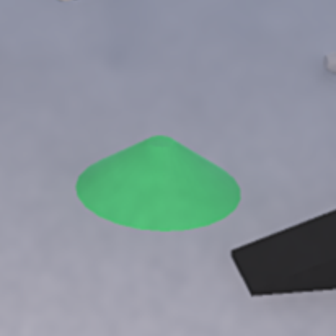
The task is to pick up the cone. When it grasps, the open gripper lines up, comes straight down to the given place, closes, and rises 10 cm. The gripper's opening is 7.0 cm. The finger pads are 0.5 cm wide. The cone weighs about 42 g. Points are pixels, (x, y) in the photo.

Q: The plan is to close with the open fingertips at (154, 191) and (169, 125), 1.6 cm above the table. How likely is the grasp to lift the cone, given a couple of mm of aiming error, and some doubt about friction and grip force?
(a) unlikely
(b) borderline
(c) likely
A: a
